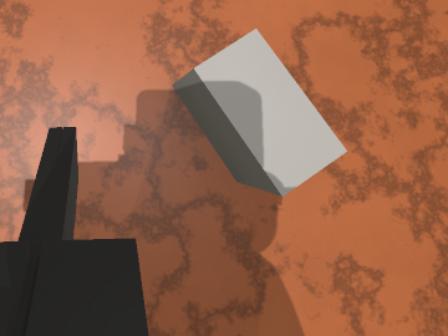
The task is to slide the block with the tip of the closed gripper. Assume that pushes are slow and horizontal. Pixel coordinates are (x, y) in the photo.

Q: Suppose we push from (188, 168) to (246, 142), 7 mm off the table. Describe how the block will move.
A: It slides, and turns counterclockwise by about 30° (seen from above).
